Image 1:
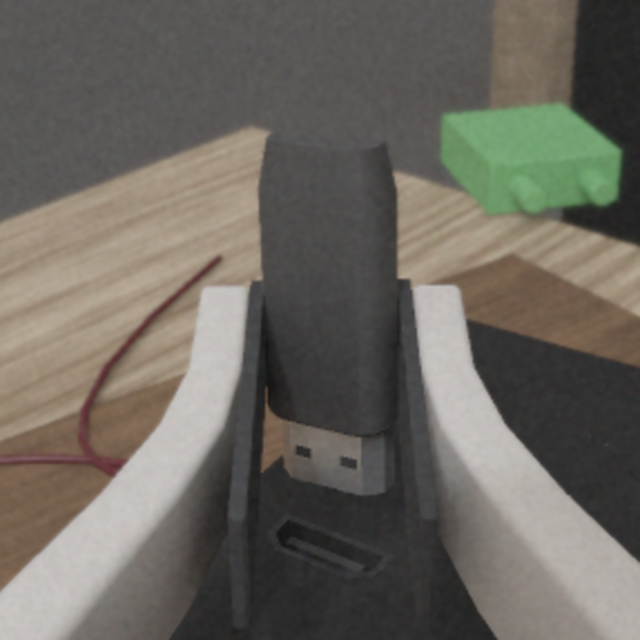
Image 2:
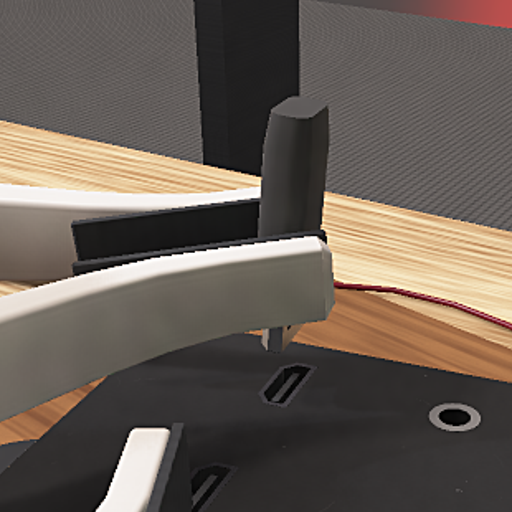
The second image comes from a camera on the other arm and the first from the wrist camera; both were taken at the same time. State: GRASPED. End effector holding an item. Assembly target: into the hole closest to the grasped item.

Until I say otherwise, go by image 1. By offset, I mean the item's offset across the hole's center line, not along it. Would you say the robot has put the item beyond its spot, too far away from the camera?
No
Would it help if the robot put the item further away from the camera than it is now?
Yes
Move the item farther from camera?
Yes
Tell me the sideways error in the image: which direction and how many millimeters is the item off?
Right, 1.4 mm
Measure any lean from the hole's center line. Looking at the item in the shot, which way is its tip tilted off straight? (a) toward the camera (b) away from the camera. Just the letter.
a
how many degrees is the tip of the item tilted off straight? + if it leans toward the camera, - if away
+5.5°
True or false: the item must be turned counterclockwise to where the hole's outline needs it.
False
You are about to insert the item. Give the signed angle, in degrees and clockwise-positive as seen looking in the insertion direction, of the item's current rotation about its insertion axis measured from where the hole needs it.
-4.0°
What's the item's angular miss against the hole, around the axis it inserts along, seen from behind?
4.0 degrees counterclockwise
